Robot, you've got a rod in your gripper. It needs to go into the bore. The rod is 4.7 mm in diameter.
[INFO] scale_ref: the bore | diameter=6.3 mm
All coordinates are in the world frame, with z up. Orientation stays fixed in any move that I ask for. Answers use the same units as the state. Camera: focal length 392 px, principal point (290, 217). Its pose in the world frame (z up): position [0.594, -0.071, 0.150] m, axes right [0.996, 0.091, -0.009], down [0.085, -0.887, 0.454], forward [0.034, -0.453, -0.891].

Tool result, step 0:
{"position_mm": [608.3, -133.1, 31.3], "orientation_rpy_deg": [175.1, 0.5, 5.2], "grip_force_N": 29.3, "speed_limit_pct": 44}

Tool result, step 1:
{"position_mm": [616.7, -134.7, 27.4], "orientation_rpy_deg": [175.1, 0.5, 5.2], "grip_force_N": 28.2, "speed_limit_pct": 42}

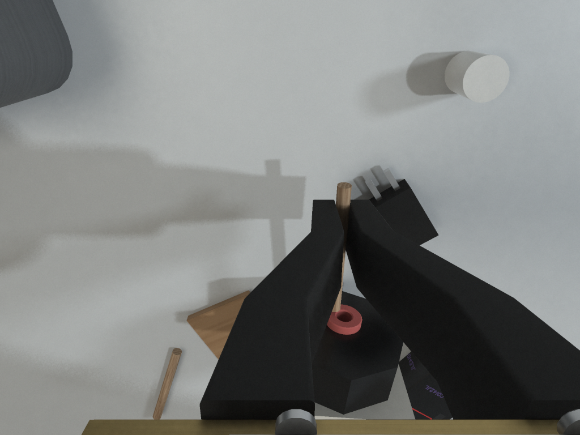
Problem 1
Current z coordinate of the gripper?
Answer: 27.4 mm
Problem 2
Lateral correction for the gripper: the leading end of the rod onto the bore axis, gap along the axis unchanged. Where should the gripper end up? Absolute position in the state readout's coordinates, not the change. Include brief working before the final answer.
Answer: Now at [616.7, -134.7, 27.4]
Move by [3.9, 0.0, 2.5]
x: 616.7 + 3.9 = 620.6
y: -134.7 + 0.0 = -134.7
z: 27.4 + 2.5 = 29.9
Answer: [620.6, -134.7, 29.9]
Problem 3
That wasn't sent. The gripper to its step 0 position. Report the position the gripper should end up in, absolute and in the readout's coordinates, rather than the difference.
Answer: [608.3, -133.1, 31.3]
